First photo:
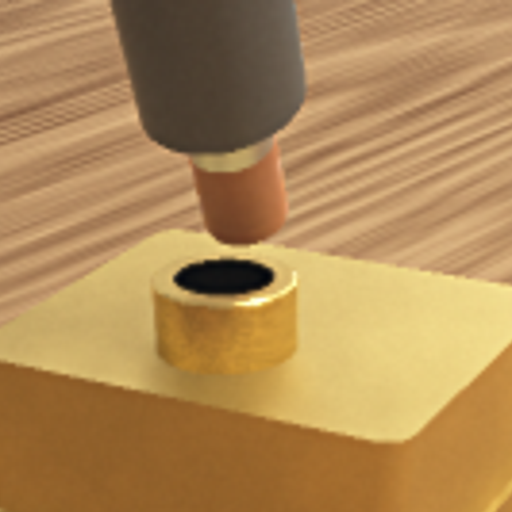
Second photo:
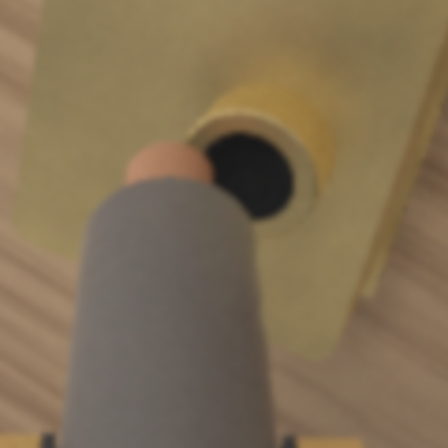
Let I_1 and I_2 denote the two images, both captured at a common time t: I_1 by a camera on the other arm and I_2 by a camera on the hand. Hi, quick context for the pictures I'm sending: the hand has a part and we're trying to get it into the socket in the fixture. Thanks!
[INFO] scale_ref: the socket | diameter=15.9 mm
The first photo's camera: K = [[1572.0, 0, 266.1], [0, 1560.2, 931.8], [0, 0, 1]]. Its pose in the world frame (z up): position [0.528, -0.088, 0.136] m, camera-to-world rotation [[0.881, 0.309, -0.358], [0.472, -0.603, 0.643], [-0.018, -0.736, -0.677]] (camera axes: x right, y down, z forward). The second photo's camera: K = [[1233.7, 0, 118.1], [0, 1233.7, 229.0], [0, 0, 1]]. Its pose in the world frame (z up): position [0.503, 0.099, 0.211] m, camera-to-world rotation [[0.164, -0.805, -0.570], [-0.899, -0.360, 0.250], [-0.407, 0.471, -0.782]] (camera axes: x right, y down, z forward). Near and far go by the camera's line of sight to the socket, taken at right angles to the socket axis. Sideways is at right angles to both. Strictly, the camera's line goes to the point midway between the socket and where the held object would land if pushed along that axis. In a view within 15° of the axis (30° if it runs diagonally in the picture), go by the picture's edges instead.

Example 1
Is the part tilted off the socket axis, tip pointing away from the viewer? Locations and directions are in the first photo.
yes
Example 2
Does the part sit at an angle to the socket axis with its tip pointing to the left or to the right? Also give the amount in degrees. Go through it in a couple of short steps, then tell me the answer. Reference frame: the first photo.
Tip at (246, 218)
30 mm back along its center line: (211, 43)
If it were straight, that would be at (241, 9)
The difference has a component of 30.9 px to the left
At about 6.8 px/mm, that's 30.9 / 6.8 = 4.5 mm
Its back end leans asin(4.5 / 30) = 9° that way, so its tip points to the right
Final answer: right, 9 degrees
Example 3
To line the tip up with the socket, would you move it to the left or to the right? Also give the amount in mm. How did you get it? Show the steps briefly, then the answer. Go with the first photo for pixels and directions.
Tip at (246, 218), socket at (224, 276)
Gap along the axis ≈ 5.5 mm
Pushed straight in, it lands at (247, 252)
Its miss has a component of 23.7 px to the right
Scale that way ≈ 6.18 px/mm
Offset = 23.7 / 6.18 = 3.8 mm
Final answer: left, 3.8 mm
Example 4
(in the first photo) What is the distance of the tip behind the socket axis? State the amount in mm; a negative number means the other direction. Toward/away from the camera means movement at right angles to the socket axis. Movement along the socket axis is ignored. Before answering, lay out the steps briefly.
The first photo: tip at (246, 218), socket at (224, 276)
The second photo: tip at (169, 177), socket at (246, 177)
Let g be the gap along the axis, d the offset away from the first photo's camera, and s the offset to the right in the first photo
s ≈ 3.8 mm
In the first photo it looks 8.7 mm out along the axis: 0.94 g + 0.34 d = 8.7
In the second photo it looks -9.9 mm across the axis (right is positive): -0.67 d - 0.74 s = -9.9
Solving: g = 5.4 mm, d = 10.6 mm
Final answer: 10.6
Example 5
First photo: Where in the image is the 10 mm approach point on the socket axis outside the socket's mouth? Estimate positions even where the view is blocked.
(222, 211)
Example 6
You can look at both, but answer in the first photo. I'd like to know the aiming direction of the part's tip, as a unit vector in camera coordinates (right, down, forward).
[0.16, 0.45, 0.88]
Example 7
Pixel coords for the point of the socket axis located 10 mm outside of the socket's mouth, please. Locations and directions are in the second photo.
(225, 205)
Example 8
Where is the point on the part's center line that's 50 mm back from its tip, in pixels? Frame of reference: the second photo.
(168, 378)
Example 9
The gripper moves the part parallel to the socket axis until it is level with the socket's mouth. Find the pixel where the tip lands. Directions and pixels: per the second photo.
(182, 163)
